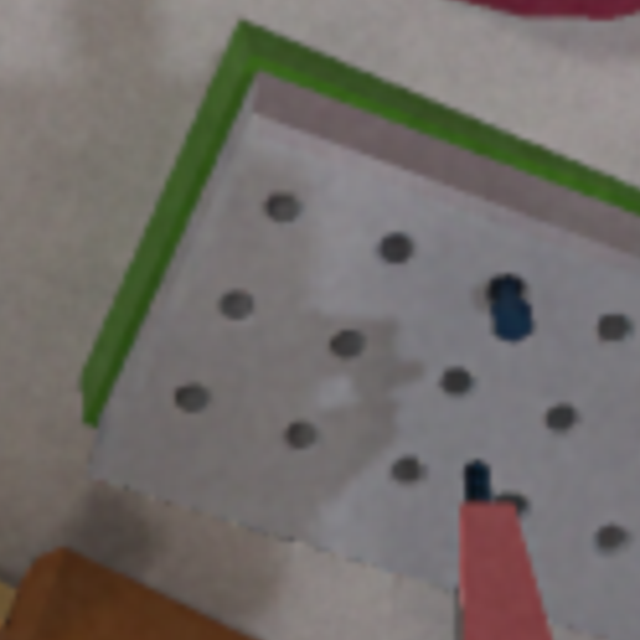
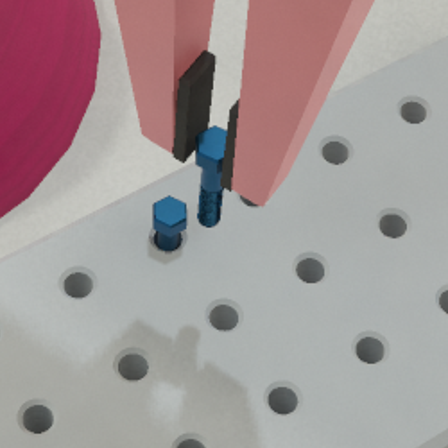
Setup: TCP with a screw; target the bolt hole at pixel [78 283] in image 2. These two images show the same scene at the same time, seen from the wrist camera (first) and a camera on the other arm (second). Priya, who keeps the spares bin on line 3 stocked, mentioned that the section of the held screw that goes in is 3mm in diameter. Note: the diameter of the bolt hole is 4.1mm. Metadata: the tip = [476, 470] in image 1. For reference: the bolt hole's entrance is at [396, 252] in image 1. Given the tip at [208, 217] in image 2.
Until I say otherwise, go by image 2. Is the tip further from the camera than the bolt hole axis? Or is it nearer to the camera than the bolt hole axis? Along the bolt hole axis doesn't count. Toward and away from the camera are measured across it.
Nearer
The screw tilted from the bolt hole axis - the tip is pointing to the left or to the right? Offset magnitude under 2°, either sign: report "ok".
ok
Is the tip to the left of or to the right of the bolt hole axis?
Right
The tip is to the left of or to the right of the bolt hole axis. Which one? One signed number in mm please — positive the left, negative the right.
-16.9
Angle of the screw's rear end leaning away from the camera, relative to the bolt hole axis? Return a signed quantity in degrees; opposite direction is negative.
-1
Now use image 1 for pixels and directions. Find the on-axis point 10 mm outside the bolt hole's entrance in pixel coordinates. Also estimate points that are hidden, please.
[400, 300]
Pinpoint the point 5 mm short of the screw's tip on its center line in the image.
[479, 502]
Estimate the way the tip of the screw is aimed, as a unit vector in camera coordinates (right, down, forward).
[-0.04, -0.35, 0.93]
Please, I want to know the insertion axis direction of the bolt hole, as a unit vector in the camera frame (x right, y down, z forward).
[-0.06, -0.35, 0.93]
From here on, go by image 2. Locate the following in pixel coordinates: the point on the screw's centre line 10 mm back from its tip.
[213, 176]
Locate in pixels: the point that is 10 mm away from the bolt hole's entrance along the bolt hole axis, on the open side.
[76, 247]
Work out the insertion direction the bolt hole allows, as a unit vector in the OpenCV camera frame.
[-0.09, 0.48, 0.88]
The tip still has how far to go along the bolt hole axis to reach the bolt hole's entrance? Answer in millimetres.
20.9 mm
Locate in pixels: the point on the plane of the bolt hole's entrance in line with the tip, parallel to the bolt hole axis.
[199, 295]
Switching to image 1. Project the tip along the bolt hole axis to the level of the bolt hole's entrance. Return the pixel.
[461, 354]
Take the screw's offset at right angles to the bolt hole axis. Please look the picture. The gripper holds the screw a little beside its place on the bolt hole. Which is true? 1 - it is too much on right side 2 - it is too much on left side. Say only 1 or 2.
1
